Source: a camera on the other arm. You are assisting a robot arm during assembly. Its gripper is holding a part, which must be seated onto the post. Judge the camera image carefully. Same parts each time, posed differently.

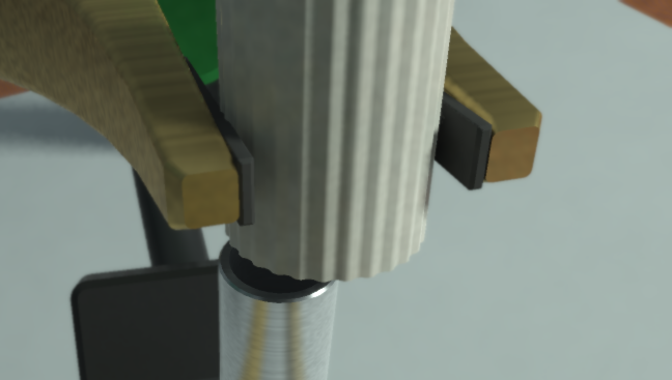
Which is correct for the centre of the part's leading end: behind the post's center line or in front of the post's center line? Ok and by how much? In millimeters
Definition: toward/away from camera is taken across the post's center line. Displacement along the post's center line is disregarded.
0.9 mm behind
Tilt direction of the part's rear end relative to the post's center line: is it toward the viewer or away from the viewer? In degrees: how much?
6 degrees away
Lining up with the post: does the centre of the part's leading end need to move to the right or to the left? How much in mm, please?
3.5 mm left
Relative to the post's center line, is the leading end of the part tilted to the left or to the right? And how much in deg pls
2 degrees right
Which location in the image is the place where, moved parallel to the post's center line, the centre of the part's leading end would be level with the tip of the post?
(320, 255)

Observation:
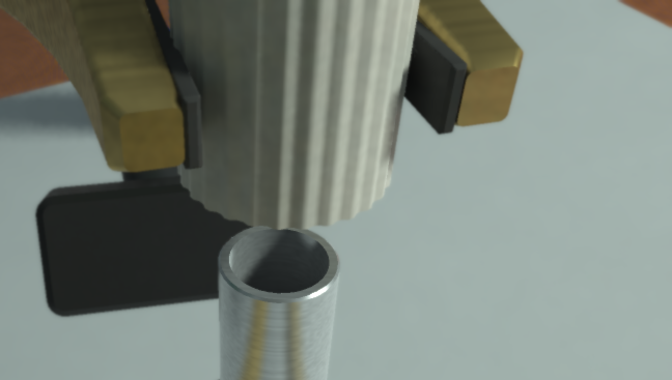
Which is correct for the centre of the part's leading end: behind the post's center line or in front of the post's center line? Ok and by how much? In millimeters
0.0 mm
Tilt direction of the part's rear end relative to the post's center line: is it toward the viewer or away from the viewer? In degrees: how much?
0 degrees
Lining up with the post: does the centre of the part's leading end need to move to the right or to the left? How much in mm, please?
0.0 mm
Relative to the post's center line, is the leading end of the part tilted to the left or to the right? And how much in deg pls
0 degrees
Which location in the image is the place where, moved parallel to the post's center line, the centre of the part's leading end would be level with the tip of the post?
(279, 259)

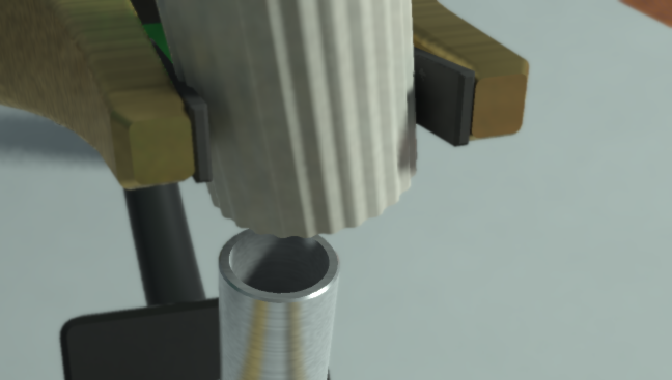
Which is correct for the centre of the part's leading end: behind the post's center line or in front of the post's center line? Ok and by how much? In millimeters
0.8 mm behind
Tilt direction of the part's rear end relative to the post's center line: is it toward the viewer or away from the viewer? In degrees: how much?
4 degrees toward
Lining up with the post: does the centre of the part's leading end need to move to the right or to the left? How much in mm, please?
2.1 mm left
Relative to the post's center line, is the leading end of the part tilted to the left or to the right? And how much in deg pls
11 degrees right
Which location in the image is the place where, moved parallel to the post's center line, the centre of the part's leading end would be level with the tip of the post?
(303, 254)
